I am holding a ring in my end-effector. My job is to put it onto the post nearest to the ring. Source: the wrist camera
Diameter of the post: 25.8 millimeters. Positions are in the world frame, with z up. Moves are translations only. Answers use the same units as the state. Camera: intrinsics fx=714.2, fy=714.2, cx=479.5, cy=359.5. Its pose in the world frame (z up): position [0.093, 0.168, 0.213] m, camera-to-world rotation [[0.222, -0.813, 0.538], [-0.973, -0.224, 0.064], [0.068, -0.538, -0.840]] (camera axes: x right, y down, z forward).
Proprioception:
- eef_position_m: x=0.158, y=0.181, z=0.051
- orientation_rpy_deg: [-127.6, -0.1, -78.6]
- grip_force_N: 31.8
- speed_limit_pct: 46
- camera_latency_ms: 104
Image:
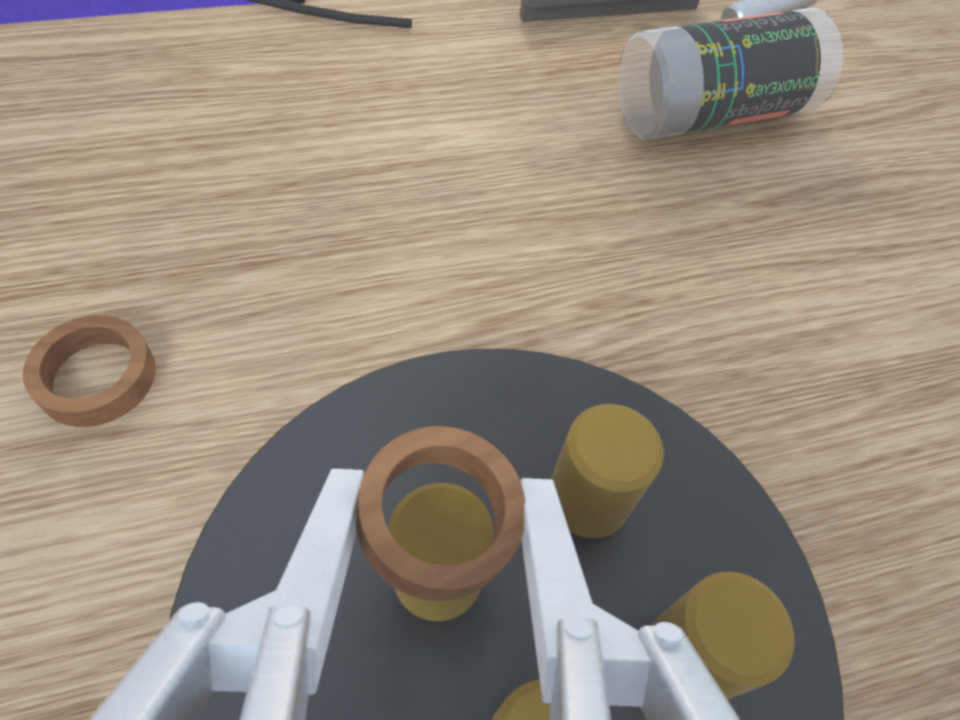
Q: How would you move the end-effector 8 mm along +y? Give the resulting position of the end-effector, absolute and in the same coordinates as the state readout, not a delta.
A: x=0.158, y=0.189, z=0.051
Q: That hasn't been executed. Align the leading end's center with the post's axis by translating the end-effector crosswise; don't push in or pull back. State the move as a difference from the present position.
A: x=0.001, y=-0.001, z=0.000
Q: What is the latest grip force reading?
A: 31.8 N
